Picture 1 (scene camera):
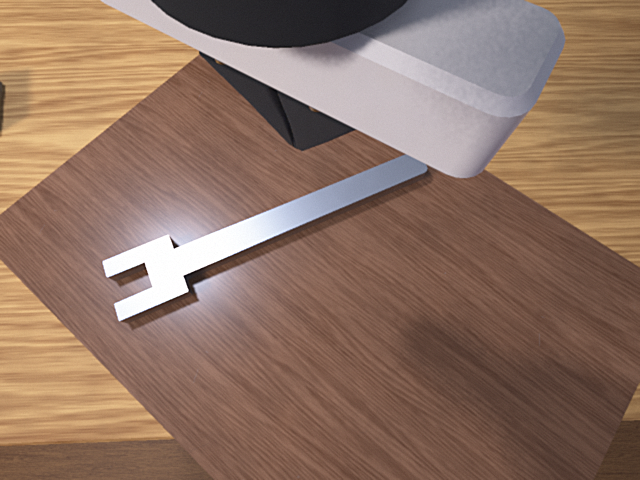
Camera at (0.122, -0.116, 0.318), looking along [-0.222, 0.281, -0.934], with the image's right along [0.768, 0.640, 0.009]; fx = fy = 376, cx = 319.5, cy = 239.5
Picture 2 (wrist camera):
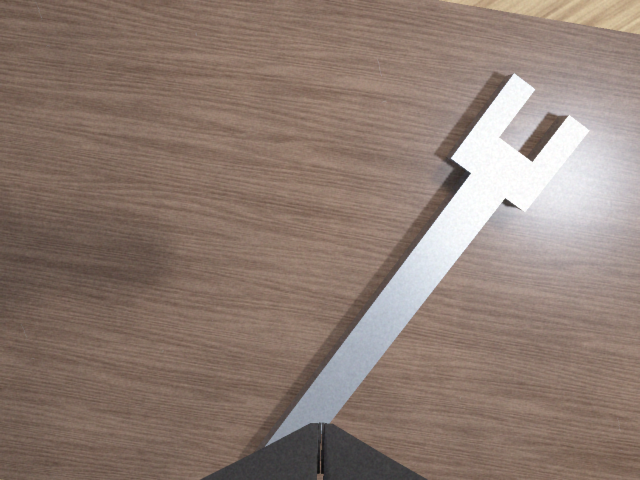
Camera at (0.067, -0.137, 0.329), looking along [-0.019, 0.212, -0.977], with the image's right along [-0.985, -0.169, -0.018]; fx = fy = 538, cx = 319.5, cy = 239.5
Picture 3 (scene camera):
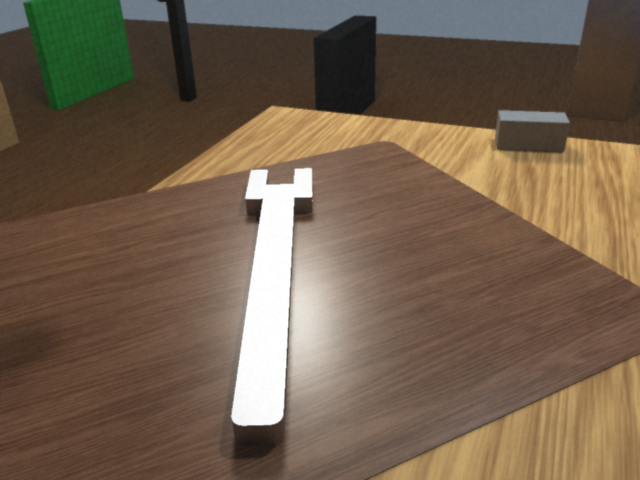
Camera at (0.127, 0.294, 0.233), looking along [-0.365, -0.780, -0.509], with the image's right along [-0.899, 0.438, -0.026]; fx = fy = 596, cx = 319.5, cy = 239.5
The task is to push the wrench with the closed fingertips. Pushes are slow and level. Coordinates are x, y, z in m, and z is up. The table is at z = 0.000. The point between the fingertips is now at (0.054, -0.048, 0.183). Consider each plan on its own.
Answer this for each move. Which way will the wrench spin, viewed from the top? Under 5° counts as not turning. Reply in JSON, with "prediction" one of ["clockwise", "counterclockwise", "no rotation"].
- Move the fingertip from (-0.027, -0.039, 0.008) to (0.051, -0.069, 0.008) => {"prediction": "counterclockwise"}
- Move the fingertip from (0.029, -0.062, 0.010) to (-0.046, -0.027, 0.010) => {"prediction": "clockwise"}
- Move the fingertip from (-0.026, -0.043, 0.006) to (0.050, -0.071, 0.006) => {"prediction": "counterclockwise"}
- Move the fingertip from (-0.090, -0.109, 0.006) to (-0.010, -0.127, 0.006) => {"prediction": "counterclockwise"}
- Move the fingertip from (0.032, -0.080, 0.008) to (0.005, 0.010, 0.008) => {"prediction": "counterclockwise"}
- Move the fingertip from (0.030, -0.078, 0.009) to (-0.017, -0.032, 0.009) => {"prediction": "clockwise"}
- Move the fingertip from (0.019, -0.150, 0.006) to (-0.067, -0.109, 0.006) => {"prediction": "clockwise"}
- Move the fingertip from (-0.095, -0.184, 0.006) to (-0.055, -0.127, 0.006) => {"prediction": "no rotation"}
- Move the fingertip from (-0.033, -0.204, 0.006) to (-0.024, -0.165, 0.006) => {"prediction": "no rotation"}
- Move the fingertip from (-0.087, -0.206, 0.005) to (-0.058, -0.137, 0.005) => {"prediction": "no rotation"}
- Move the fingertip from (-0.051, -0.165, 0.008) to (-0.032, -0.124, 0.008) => {"prediction": "no rotation"}
